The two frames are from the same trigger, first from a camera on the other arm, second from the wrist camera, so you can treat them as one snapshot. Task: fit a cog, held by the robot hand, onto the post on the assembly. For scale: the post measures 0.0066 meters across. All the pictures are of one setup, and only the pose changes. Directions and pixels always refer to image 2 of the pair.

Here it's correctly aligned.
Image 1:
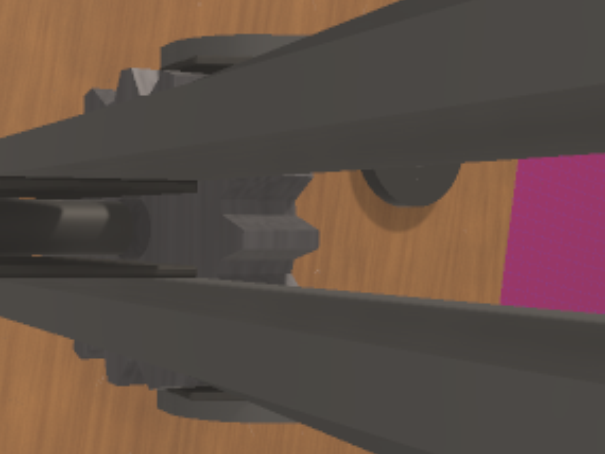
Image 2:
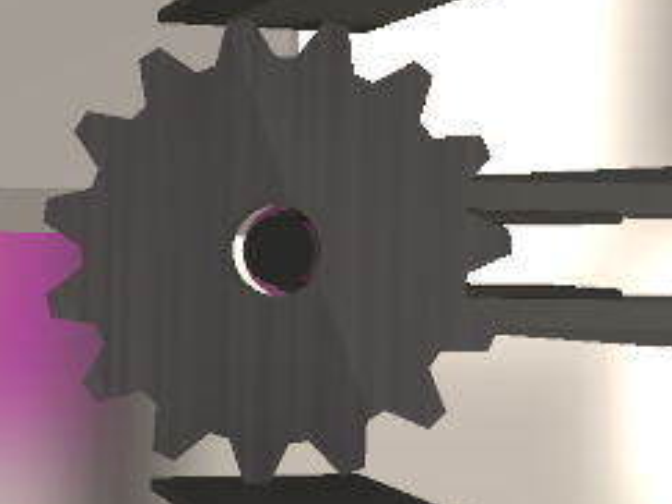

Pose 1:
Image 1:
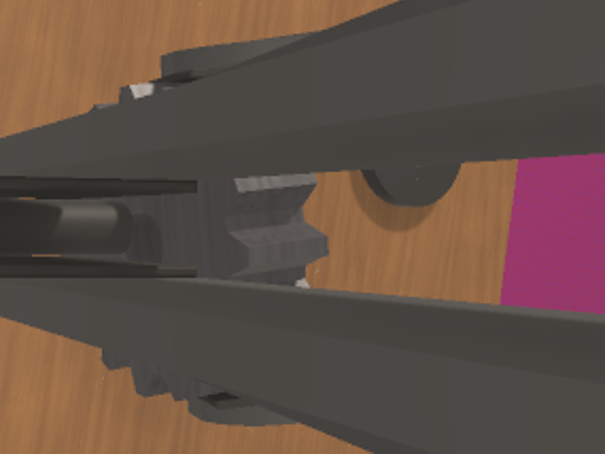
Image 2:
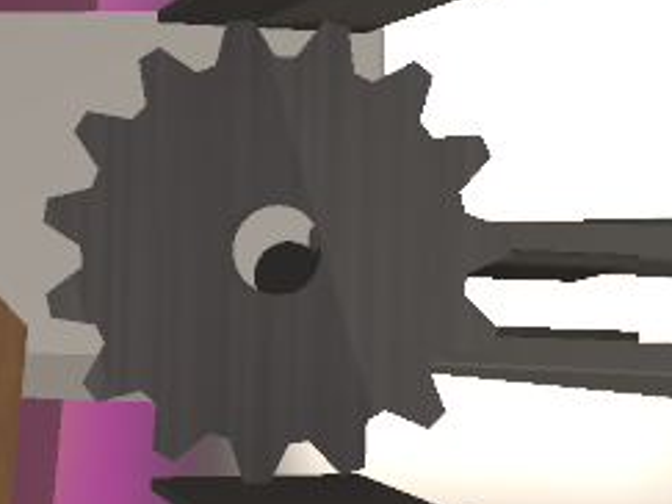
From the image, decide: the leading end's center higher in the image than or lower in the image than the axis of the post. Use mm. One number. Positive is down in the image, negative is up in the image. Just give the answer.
-1.9
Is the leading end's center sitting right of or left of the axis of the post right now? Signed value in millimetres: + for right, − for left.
-0.5
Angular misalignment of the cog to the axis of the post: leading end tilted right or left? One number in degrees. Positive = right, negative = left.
-3
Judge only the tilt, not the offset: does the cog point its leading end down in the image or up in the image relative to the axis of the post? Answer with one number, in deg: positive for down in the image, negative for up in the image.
-7
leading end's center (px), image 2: (278, 250)

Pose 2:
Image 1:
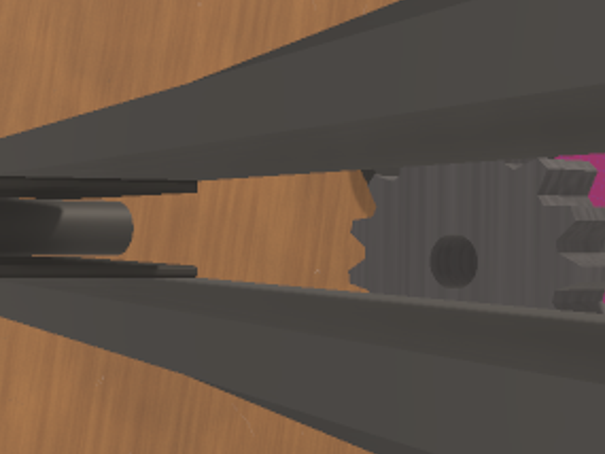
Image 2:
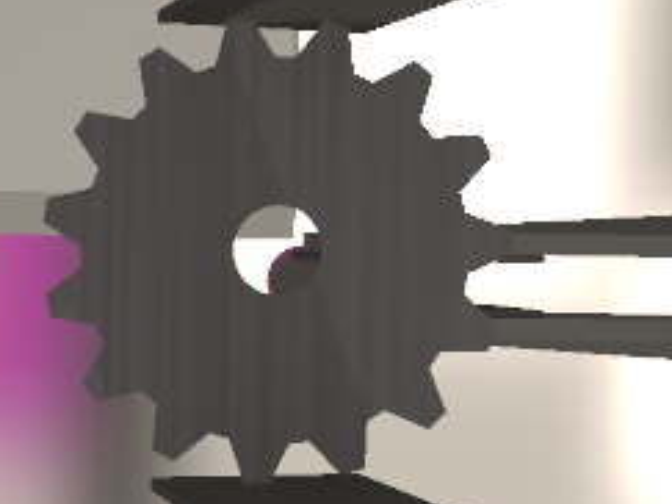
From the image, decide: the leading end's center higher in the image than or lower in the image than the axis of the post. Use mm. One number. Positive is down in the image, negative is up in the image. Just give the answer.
-4.4
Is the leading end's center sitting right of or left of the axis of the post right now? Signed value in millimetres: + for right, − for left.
0.3
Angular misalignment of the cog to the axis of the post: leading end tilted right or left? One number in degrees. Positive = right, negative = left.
0
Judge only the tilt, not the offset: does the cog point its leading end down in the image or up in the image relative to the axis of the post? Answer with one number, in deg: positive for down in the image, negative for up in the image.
0
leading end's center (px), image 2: (278, 250)
